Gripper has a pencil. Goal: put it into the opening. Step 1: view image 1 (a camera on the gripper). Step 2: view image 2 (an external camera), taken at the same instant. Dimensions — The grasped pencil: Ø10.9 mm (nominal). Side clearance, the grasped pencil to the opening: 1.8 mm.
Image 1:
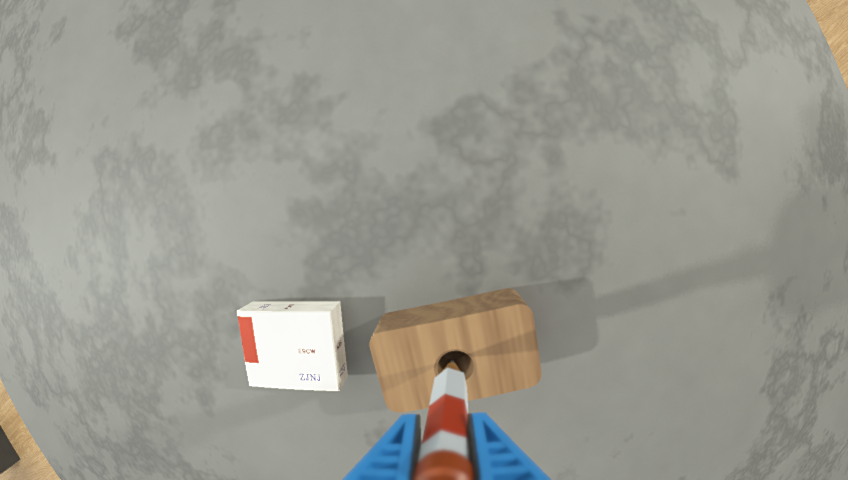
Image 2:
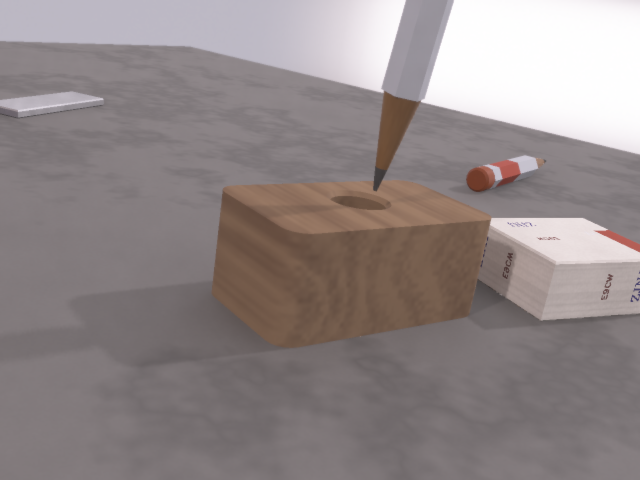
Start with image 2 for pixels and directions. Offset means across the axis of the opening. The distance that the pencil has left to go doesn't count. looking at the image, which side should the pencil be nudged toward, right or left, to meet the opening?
left

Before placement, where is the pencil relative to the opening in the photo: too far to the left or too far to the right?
It's too far to the right.

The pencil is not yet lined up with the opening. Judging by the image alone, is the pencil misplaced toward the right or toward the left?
Toward the right

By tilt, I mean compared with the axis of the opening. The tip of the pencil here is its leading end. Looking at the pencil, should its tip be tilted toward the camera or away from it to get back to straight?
toward

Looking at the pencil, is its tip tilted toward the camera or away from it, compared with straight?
away

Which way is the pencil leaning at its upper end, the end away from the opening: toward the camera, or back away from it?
Toward the camera

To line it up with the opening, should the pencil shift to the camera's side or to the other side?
the other side

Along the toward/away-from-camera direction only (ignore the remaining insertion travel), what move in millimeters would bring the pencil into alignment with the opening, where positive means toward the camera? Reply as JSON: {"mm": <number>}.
{"mm": -3.4}

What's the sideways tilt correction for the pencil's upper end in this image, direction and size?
Left, 6°

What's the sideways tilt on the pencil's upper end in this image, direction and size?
Right, 6°
